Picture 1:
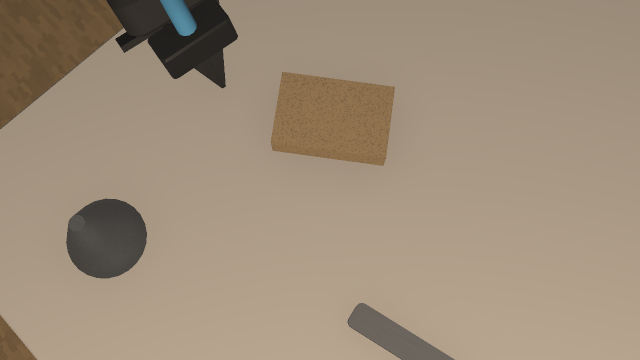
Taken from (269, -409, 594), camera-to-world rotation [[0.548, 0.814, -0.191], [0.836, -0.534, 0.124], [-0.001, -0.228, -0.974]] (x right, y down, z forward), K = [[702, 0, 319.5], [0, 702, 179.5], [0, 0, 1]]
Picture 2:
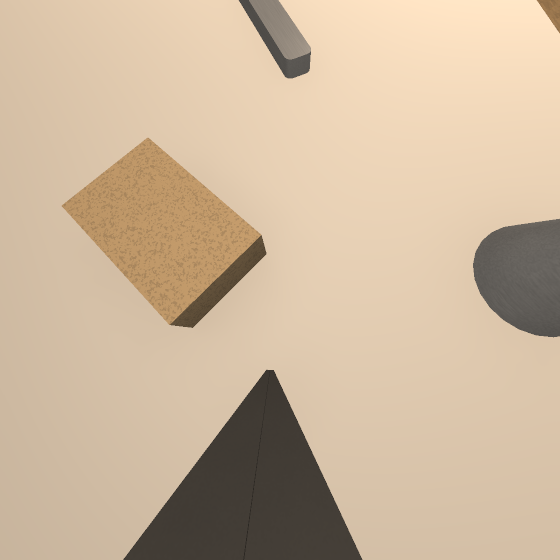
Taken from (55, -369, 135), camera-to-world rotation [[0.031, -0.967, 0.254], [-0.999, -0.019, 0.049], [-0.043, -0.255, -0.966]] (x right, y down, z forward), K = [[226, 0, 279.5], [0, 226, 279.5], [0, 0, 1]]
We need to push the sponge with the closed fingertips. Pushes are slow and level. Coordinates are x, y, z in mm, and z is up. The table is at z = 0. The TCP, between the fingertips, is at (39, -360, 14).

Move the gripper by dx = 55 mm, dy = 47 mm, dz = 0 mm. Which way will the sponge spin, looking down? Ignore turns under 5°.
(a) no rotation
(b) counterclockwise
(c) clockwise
a
